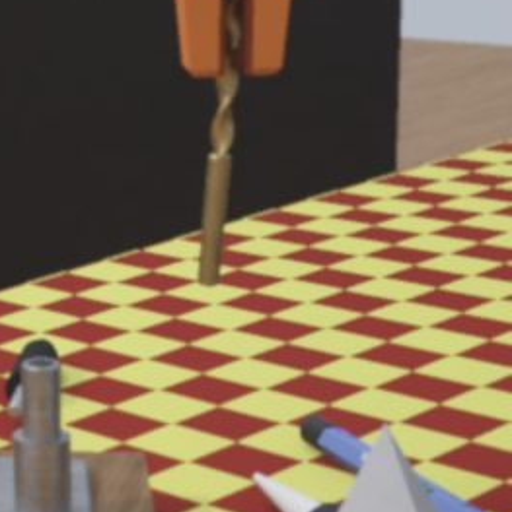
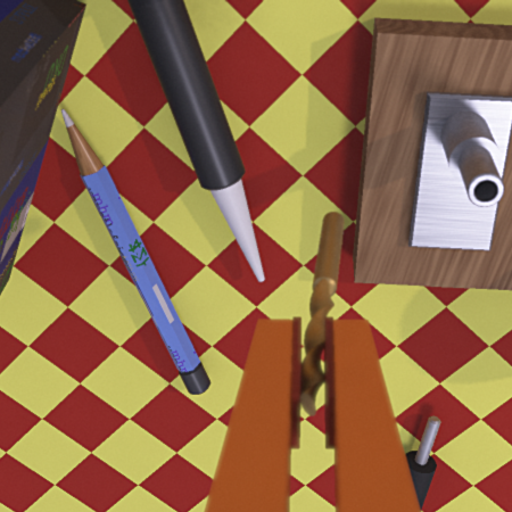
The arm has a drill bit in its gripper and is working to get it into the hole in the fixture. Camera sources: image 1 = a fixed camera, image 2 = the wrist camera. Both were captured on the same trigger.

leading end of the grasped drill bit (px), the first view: [207, 284]
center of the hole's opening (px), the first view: [41, 363]
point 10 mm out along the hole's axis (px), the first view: [40, 318]
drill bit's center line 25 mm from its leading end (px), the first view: [219, 166]
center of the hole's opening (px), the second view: [486, 191]
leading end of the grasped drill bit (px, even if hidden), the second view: [333, 220]
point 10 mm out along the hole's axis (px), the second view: [493, 211]
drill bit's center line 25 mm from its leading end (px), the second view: [325, 282]
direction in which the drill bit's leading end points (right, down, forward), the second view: [0.09, -0.52, 0.85]
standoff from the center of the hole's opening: 17.1 mm
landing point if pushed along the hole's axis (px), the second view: [332, 185]
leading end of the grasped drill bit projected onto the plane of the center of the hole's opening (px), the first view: [207, 363]

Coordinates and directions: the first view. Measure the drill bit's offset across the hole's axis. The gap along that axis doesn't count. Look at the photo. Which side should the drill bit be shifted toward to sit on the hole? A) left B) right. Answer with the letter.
A

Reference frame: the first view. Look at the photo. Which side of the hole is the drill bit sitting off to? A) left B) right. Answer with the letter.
B

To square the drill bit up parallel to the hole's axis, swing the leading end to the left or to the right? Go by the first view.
right

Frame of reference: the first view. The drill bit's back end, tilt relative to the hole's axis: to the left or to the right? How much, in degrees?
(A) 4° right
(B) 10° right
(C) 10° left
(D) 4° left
A

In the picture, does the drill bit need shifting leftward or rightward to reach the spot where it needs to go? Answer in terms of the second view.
It needs shifting rightward.
